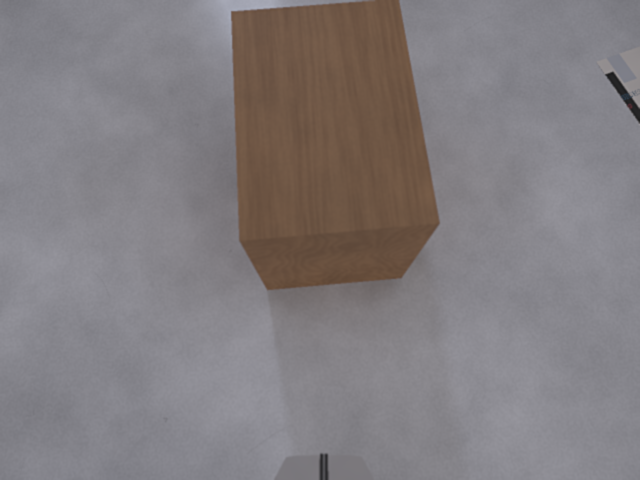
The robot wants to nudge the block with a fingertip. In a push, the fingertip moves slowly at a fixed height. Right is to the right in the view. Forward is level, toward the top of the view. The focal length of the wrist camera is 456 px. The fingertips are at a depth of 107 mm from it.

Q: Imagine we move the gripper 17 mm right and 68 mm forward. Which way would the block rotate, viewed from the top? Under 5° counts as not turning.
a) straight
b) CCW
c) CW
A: b

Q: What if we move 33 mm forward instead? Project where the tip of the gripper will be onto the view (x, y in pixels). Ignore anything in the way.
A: (323, 321)
